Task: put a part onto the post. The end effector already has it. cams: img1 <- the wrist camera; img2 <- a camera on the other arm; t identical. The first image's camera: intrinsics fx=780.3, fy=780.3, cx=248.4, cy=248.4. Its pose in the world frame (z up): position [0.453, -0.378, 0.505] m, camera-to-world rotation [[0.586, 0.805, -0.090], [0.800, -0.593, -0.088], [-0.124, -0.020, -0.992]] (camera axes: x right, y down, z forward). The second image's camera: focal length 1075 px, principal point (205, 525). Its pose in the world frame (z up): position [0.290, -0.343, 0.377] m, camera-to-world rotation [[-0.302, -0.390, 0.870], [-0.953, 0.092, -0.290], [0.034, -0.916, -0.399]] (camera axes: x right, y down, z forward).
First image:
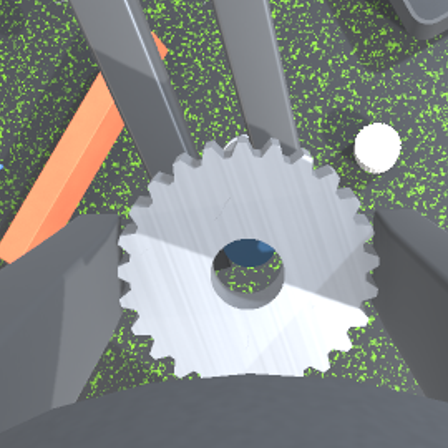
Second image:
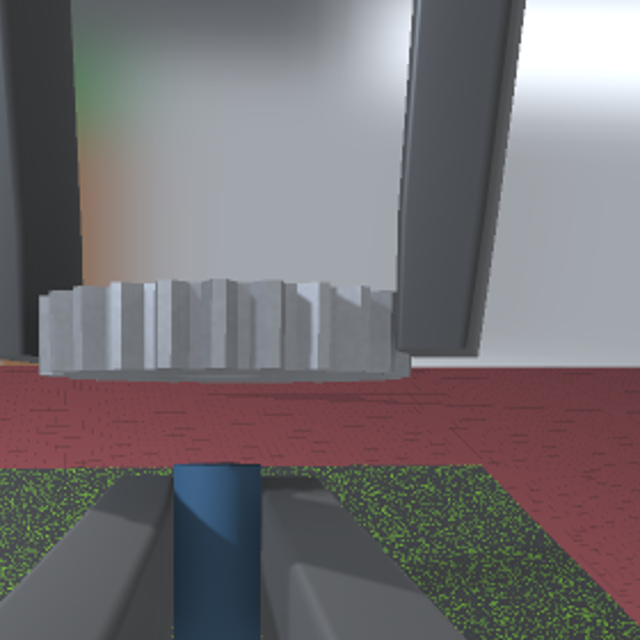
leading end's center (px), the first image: (247, 260)
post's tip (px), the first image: (249, 240)
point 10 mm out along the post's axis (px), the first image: (250, 251)
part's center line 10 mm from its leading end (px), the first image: (247, 273)
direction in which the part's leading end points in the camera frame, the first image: [0.00, -0.26, 0.96]
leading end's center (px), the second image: (224, 376)
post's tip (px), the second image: (218, 464)
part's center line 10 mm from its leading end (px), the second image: (224, 309)
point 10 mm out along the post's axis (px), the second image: (218, 398)
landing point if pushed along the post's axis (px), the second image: (223, 464)
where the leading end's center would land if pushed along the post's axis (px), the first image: (247, 244)
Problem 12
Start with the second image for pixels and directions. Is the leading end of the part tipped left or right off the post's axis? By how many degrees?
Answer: 0.1 degrees left
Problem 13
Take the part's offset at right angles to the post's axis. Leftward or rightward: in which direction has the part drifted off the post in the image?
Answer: Rightward
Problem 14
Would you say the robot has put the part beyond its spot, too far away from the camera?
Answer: Yes
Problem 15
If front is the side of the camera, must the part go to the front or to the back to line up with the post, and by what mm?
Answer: To the front, 1 mm.
